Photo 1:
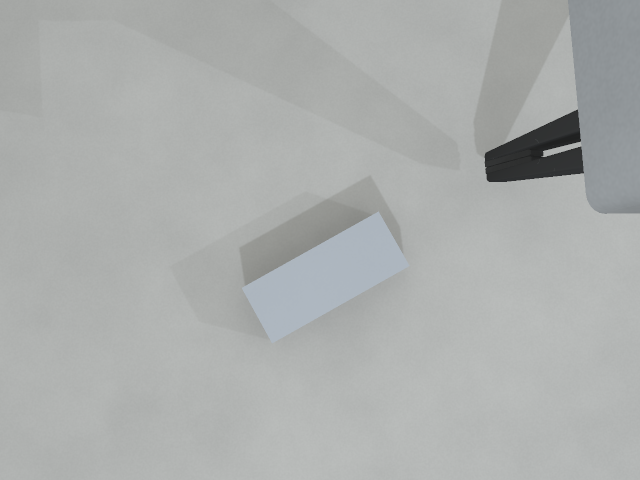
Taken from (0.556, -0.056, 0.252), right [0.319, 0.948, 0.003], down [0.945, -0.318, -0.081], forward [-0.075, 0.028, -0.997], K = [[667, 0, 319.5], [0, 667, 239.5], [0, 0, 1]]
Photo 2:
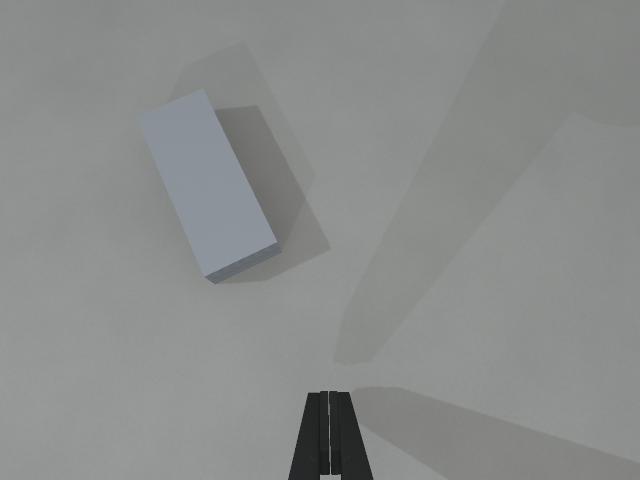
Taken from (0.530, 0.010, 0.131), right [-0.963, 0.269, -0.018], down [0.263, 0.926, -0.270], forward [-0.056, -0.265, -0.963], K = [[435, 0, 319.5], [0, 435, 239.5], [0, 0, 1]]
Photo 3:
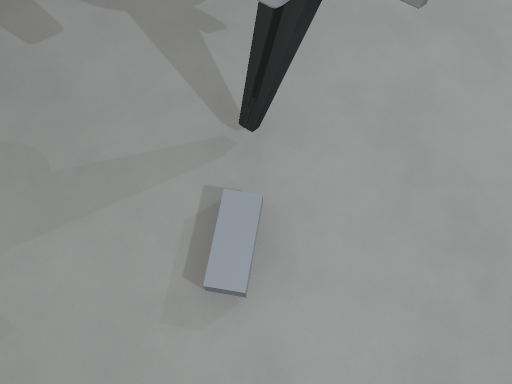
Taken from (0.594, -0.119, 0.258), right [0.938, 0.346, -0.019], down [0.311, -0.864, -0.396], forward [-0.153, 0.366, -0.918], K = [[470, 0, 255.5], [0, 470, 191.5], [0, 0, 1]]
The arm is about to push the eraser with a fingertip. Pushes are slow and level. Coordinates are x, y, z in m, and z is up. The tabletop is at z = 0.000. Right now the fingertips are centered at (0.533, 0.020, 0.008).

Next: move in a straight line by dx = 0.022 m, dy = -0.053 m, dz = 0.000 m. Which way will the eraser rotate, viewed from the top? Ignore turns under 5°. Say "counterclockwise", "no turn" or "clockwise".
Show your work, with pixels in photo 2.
The push goes from (328, 401) to (208, 240).
In photo 2, it goes mostly up.
The center of mass is at (208, 184).
The push's line passes left of the center of mass.
Pushing up, left of the center of mass, turns it clockwise.
Answer: clockwise
